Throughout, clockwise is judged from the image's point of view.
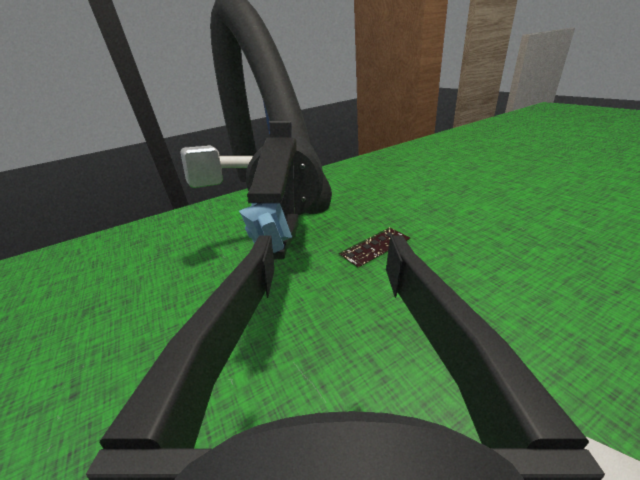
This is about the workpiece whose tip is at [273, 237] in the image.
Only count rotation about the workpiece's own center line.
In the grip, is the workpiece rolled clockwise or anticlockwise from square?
Anticlockwise
